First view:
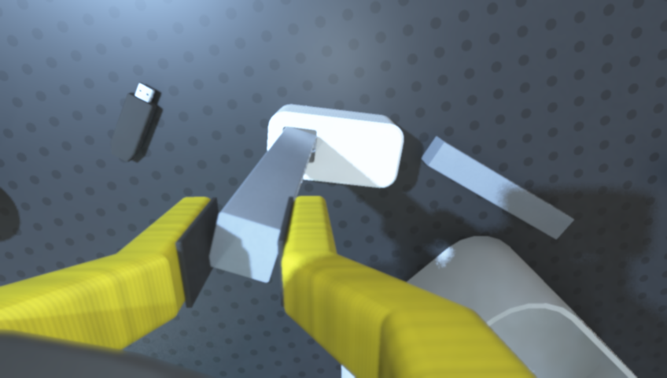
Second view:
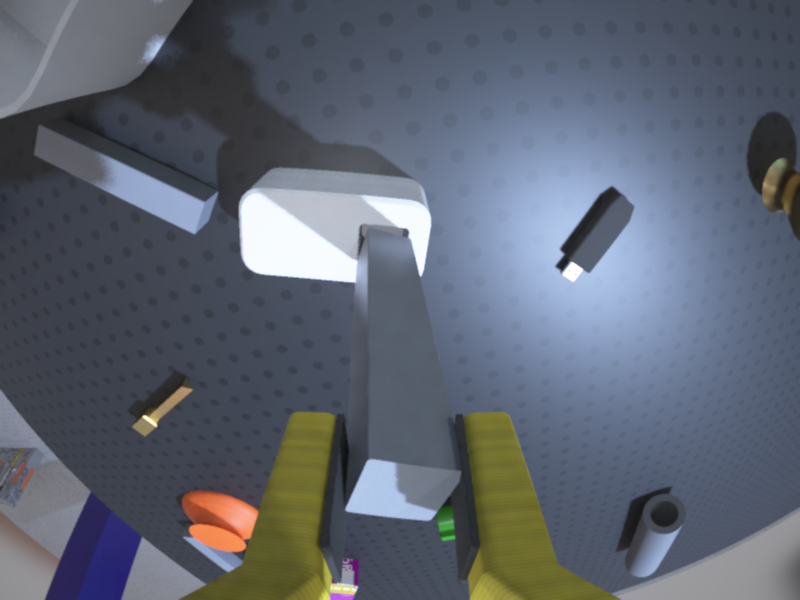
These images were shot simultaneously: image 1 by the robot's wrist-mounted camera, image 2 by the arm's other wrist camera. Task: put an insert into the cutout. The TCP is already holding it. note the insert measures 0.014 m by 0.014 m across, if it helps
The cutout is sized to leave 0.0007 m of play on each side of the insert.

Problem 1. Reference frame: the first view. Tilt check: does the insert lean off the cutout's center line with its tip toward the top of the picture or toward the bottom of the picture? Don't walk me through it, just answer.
Up

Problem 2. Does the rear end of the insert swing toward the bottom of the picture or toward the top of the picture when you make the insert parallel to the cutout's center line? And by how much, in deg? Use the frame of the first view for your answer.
2 deg up
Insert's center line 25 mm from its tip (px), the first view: (288, 163)
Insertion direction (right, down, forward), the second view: [-0.02, -0.53, 0.85]

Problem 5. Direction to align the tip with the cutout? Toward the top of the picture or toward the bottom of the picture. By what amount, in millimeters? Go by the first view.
0.4 mm down

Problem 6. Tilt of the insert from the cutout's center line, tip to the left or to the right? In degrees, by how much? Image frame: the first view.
3 deg right

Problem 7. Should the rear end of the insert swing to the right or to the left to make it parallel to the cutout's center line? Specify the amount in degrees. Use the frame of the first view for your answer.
3 deg right

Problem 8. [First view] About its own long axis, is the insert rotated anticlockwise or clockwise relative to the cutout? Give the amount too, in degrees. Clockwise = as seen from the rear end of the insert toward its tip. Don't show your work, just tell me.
11 deg clockwise

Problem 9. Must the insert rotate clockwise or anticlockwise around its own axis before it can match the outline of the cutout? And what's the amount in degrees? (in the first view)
11 deg anticlockwise
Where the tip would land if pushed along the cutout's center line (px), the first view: (297, 144)
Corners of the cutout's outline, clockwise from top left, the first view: (282, 126), (317, 130), (314, 163), (280, 159)
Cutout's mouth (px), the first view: (298, 145)
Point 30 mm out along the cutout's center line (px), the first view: (291, 164)
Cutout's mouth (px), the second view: (382, 248)
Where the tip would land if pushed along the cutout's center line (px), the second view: (383, 249)

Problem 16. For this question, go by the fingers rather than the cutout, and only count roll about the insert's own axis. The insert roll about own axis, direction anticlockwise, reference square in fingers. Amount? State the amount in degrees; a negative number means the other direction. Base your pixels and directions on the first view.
-18
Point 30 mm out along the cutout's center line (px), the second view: (380, 298)
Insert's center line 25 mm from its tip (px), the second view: (386, 292)
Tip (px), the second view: (383, 253)
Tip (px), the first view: (297, 145)
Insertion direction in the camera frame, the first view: [0.00, -0.35, 0.94]
